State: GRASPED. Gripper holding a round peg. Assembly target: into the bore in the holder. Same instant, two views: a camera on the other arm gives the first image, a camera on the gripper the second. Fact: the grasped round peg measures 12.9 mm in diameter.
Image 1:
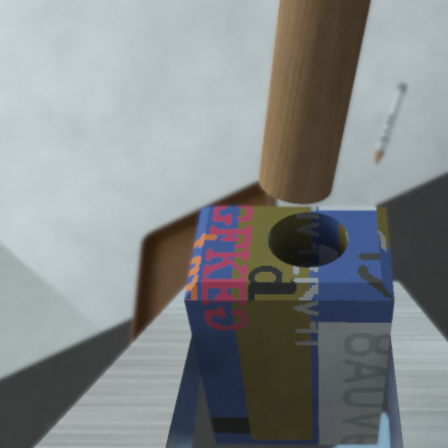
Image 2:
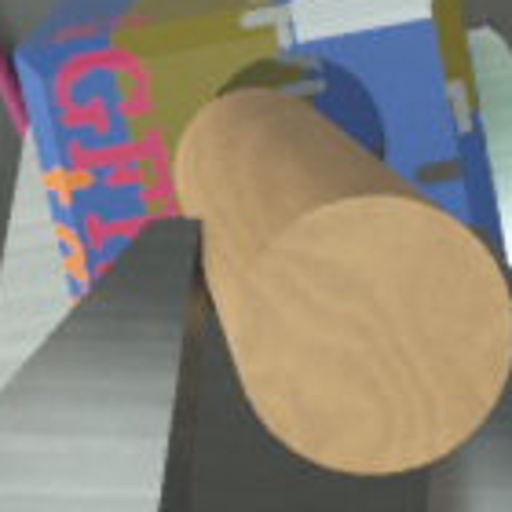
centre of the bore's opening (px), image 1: x=308, y=238
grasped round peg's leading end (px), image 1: x=295, y=182
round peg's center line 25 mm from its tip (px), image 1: x=318, y=41
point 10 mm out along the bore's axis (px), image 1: x=307, y=196
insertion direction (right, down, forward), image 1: [0.01, 0.68, 0.74]
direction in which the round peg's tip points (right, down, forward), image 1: [-0.16, 0.74, 0.66]
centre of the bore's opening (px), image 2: x=294, y=143
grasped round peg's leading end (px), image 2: x=257, y=170
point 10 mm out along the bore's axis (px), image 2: x=287, y=170
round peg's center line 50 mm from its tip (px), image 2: x=317, y=255
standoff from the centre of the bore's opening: 12.3 mm
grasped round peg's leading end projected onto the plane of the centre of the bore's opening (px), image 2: x=268, y=136
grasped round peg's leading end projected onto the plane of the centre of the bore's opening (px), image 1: x=297, y=235
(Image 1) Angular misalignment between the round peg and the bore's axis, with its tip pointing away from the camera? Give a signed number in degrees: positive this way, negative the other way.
-5
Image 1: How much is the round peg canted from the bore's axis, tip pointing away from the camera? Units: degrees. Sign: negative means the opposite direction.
-5
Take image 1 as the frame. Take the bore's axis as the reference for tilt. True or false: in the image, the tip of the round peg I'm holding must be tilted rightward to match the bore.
True
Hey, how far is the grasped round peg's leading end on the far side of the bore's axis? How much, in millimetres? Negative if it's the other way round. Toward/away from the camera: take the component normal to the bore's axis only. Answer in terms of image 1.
+1.0
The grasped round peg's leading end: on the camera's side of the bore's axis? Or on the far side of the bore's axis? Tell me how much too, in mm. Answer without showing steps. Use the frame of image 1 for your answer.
far side, 1.0 mm
